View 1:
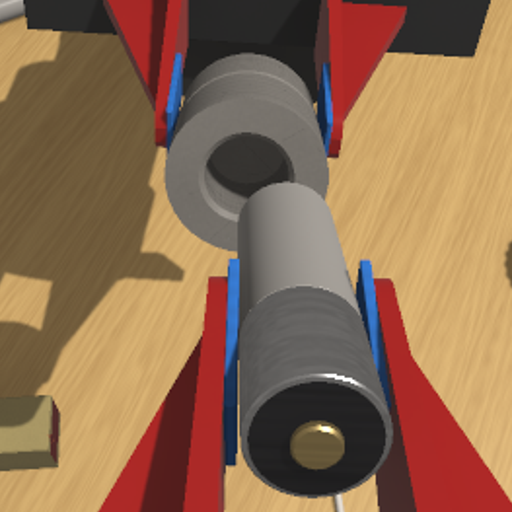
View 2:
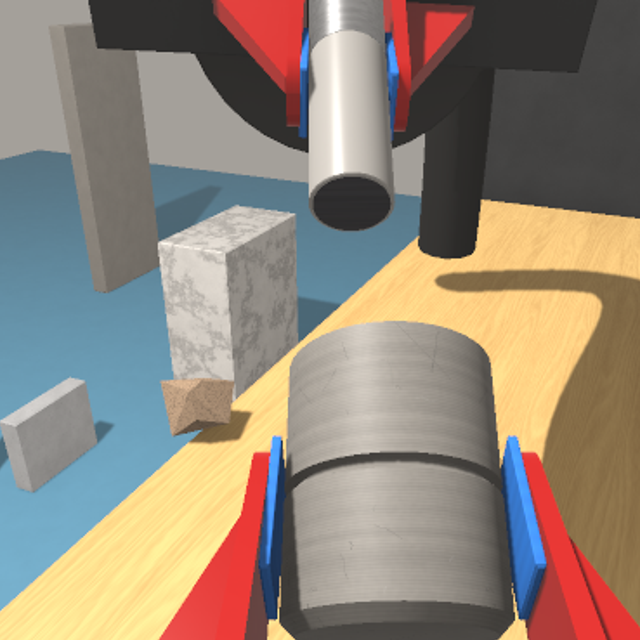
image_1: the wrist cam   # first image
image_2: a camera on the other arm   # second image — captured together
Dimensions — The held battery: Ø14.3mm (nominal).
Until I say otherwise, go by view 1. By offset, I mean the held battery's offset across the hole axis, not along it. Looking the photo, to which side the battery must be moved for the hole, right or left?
Left
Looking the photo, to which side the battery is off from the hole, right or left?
Right
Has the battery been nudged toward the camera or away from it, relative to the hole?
Toward it
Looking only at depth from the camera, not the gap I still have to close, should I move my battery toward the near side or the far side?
Toward the far side.
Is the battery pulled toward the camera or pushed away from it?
pulled
